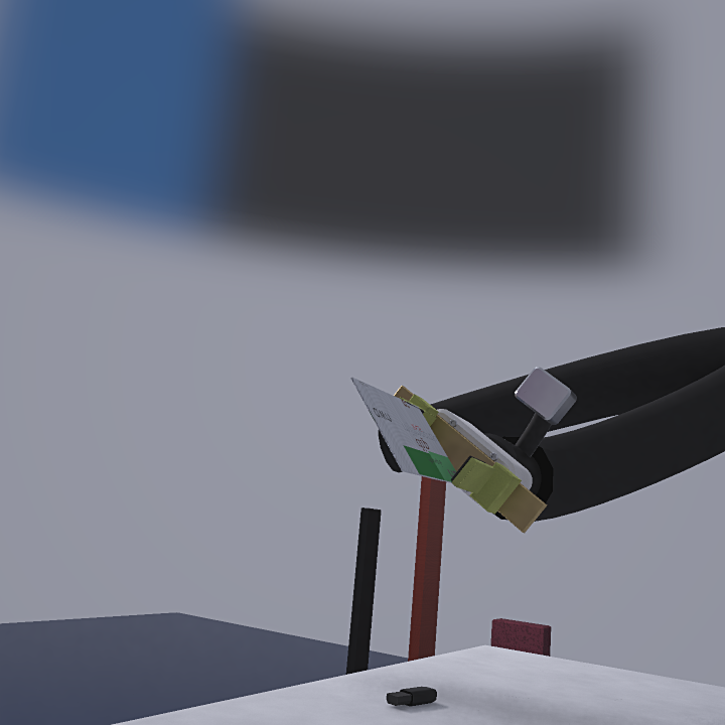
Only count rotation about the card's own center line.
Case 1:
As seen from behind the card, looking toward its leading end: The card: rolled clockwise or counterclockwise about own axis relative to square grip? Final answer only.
Counterclockwise

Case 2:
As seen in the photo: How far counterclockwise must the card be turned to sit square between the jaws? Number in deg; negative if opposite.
19

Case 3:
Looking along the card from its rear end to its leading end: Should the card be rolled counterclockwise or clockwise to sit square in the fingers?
Clockwise

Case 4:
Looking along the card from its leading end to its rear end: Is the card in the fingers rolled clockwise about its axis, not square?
Yes
